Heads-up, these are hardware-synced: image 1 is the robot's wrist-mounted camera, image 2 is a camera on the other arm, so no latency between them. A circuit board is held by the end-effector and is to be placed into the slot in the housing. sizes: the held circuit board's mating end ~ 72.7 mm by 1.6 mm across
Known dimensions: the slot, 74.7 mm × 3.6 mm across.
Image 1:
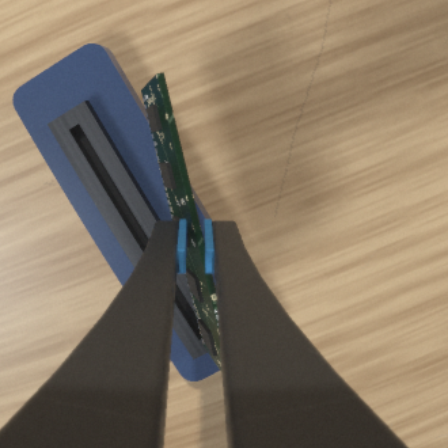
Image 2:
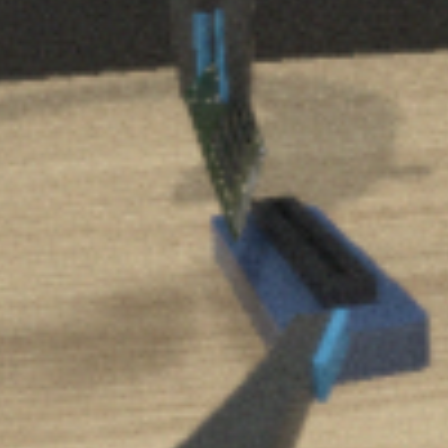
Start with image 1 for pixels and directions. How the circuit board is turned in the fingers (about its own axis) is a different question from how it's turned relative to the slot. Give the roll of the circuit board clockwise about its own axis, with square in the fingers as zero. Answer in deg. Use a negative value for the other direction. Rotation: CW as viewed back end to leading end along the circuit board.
-14

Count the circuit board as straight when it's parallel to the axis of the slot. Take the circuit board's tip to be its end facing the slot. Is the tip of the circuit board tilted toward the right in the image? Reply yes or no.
no

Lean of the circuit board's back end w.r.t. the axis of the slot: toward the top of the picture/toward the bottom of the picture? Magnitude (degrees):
up, 6 degrees

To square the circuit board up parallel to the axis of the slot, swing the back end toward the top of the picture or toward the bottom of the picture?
down

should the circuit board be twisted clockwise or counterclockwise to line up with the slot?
counterclockwise

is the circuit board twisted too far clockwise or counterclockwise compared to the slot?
clockwise

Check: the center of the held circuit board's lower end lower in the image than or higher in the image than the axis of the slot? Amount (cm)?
higher, 0.7 cm

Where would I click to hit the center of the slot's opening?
(139, 235)

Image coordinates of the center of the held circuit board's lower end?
(175, 220)

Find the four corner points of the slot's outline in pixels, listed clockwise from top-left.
(68, 129), (78, 123), (209, 335), (199, 340)

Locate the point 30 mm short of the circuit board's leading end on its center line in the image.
(195, 234)

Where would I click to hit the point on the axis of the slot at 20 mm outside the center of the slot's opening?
(130, 253)

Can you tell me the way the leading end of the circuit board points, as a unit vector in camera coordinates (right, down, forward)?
[-0.18, -0.01, 0.98]

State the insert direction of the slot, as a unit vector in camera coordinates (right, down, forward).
[0.04, -0.12, 0.99]

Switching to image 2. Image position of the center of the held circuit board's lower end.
(252, 192)

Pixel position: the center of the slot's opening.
(305, 233)

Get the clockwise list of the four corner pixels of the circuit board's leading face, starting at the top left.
(261, 156), (266, 155), (240, 238), (233, 240)

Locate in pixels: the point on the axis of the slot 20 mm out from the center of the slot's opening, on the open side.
(301, 159)

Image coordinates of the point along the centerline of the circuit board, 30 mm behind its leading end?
(215, 82)

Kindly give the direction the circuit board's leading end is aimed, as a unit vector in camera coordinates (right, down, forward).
[0.25, 0.91, 0.33]

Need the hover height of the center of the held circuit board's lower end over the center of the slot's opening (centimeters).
1.3 cm

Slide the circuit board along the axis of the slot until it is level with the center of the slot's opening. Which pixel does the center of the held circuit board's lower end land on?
(255, 240)

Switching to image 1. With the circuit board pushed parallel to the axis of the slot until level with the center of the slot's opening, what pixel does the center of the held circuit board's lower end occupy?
(178, 211)
